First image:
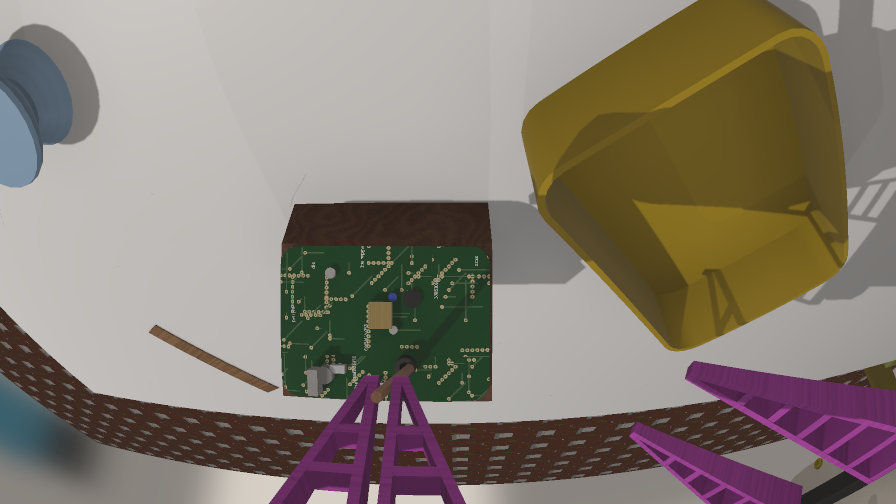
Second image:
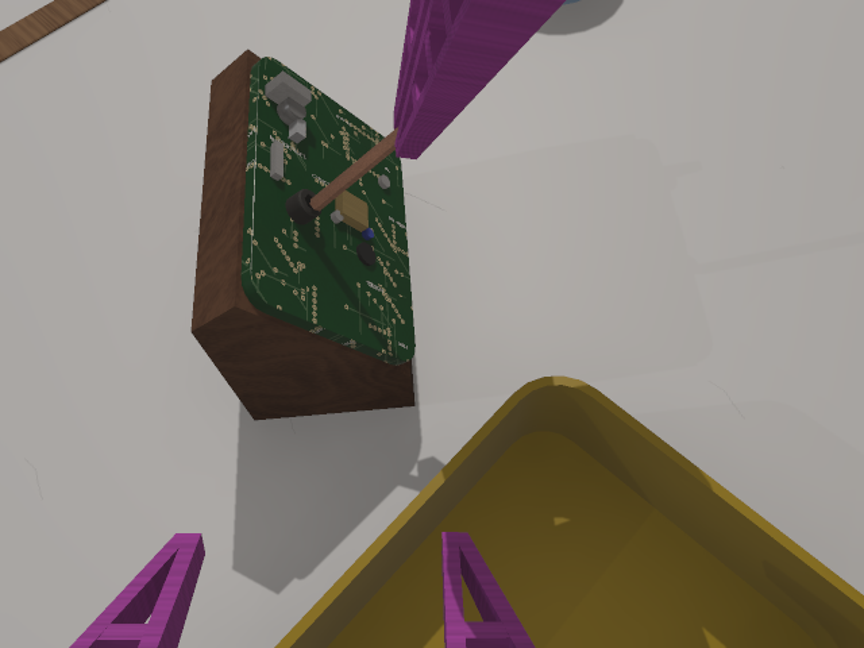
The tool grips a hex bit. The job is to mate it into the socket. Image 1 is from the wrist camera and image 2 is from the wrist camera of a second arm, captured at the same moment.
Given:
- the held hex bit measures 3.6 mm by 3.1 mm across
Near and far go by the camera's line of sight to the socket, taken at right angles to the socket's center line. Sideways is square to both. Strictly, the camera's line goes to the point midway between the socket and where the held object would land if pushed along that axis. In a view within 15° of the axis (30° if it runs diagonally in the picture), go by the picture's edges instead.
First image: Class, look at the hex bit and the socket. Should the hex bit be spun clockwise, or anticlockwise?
clockwise
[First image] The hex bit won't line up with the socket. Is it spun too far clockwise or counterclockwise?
It's spun 16.5° too far counterclockwise.
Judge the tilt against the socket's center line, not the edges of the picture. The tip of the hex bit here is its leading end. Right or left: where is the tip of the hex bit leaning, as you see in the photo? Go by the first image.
right
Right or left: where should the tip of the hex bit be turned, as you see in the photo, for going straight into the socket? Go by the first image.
left
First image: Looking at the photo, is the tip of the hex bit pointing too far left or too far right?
It's pointing too far right.
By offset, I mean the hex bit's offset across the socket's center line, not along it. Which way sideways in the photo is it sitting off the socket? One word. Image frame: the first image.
right
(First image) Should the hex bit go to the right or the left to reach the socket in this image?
The left
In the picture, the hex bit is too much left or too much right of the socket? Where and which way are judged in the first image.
Too much right
